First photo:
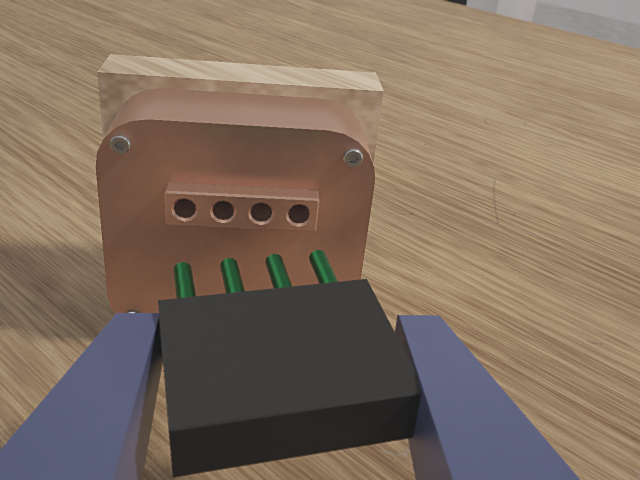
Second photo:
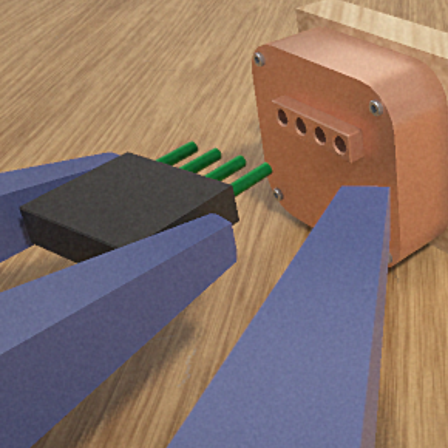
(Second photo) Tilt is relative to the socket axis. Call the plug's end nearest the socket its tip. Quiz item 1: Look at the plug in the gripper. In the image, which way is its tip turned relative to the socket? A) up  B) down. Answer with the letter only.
A

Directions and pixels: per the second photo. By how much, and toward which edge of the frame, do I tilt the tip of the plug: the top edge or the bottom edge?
6° toward the bottom edge

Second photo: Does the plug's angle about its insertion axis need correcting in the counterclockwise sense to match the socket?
No.

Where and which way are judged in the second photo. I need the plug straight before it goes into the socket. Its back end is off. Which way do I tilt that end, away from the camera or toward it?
Away from the camera.

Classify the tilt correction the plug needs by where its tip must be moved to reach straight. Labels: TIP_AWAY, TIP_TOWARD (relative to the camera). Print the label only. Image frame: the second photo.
TIP_TOWARD

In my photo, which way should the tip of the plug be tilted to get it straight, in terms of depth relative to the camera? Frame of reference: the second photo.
Toward the camera

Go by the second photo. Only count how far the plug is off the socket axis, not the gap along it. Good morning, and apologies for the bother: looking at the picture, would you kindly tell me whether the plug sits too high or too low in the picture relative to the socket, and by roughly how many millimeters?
Too high, by 1.9 mm

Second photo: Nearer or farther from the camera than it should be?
nearer
